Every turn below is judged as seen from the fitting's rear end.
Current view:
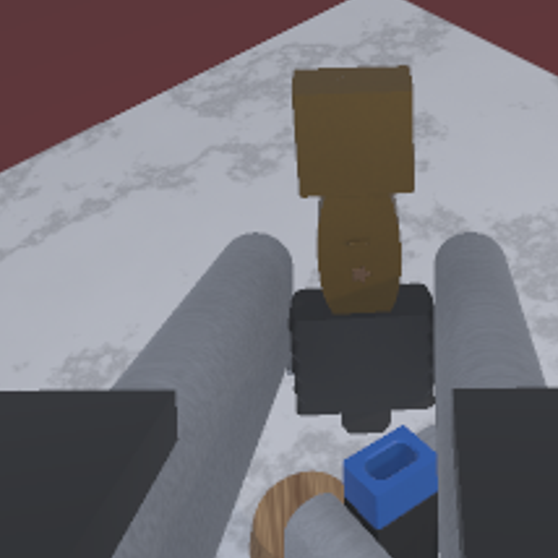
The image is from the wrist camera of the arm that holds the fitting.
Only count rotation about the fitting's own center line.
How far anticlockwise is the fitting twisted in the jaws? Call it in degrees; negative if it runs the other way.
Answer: 4
